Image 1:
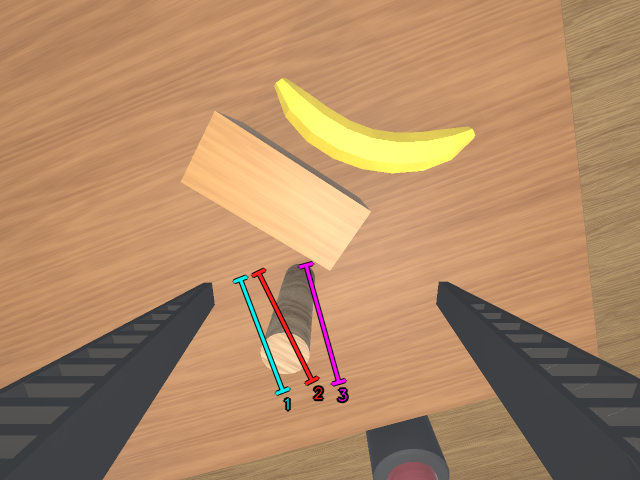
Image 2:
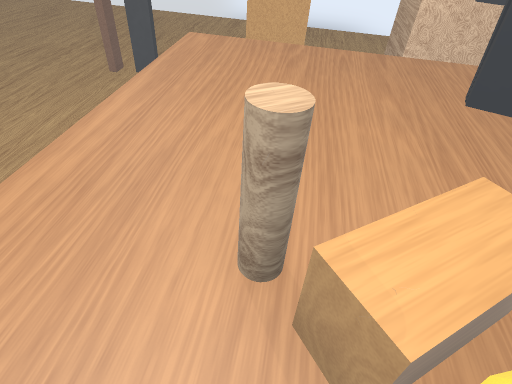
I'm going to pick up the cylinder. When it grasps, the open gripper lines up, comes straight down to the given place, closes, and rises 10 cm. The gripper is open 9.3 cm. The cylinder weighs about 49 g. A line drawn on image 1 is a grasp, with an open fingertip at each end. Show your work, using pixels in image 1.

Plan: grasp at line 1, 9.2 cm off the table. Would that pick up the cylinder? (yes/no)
Open fingertips: (240, 279) and (282, 391)
Way in: clear.
The fingers overlap it by 2.2 cm from their tips.
They meet a corner or a slope.
That's too steep for friction to hold.
Answer: no
